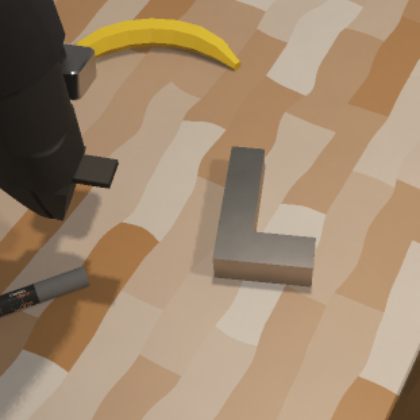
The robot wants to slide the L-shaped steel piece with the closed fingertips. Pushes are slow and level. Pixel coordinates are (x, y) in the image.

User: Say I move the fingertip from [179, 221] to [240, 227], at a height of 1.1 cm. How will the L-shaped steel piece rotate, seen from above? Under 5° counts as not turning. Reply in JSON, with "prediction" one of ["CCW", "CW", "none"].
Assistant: {"prediction": "none"}
